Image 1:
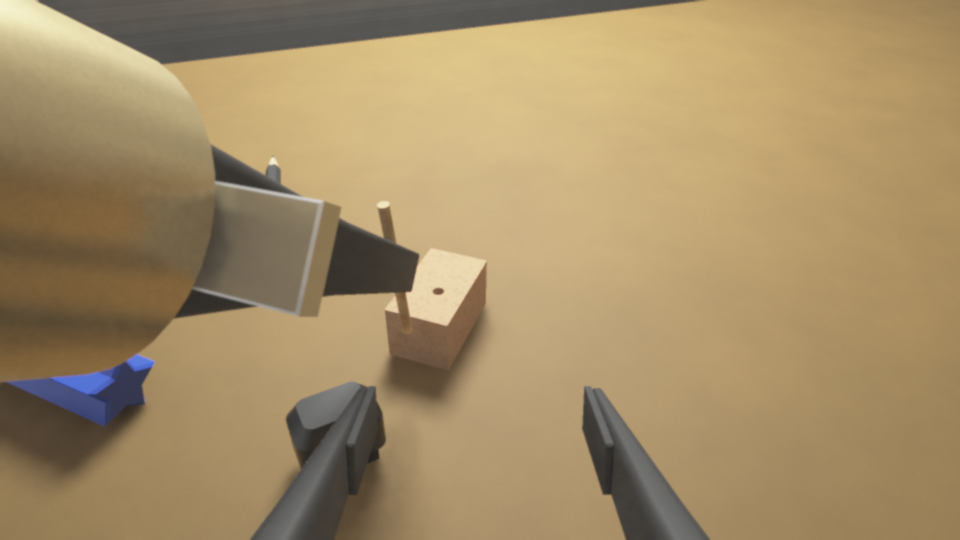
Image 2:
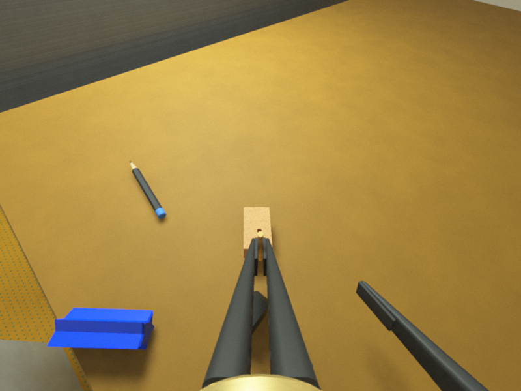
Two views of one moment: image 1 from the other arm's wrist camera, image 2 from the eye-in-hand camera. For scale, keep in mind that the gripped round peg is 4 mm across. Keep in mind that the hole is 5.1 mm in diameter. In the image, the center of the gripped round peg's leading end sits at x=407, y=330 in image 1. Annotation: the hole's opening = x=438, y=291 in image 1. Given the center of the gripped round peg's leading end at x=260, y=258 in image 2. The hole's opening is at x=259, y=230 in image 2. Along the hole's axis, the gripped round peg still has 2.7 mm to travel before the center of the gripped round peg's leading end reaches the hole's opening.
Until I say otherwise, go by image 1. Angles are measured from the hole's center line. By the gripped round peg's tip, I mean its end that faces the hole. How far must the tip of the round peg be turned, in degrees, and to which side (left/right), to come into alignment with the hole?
4.5 degrees, left
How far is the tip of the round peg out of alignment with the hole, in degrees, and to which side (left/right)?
4.5 degrees, right
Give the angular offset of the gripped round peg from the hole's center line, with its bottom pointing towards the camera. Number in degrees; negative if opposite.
-1.5
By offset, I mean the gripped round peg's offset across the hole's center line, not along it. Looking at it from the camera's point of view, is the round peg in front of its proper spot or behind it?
front
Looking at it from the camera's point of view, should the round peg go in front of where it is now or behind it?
behind
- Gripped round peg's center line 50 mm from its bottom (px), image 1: x=386, y=223
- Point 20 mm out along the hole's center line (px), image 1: x=436, y=252
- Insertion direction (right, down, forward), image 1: [-0.01, 0.80, 0.60]
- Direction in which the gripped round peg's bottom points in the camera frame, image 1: [0.06, 0.78, 0.63]
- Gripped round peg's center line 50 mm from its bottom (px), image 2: x=260, y=238
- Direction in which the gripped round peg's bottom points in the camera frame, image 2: [0.00, 0.54, 0.84]
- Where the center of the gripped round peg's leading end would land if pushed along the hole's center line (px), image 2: x=260, y=259
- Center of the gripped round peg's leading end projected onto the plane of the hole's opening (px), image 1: x=407, y=335
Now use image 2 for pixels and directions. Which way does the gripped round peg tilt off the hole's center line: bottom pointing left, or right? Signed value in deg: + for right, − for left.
2.8
